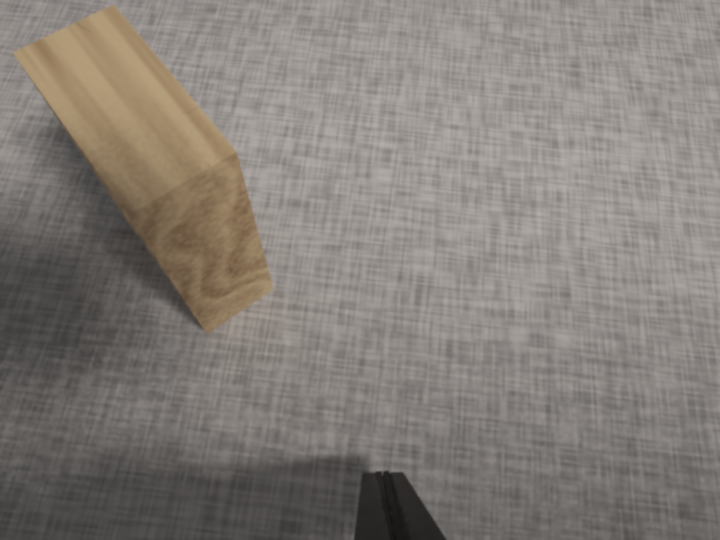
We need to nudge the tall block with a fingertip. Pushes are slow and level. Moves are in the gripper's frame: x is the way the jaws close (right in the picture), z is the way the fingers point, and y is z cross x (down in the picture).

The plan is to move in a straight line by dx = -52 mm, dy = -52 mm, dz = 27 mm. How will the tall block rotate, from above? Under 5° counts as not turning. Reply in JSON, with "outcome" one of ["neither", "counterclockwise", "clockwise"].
{"outcome": "clockwise"}

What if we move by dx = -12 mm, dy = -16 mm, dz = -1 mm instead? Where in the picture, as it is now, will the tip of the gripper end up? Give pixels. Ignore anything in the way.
(330, 429)

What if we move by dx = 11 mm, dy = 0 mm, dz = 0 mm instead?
(427, 492)
